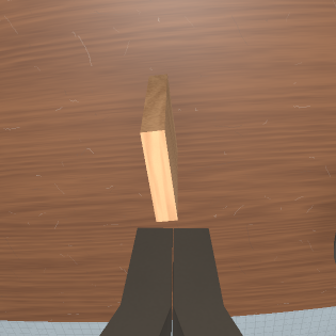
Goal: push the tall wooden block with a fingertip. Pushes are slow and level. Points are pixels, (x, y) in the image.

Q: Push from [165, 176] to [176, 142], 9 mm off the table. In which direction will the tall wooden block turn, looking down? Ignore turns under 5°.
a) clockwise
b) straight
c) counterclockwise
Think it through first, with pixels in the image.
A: In the image, it goes mostly up.
The center of mass is at [162, 142]. Projected to the push's height, it's at [163, 119].
The push's line passes right of the center of mass.
Pushing up, right of the center of mass, turns it counterclockwise.
Answer: c
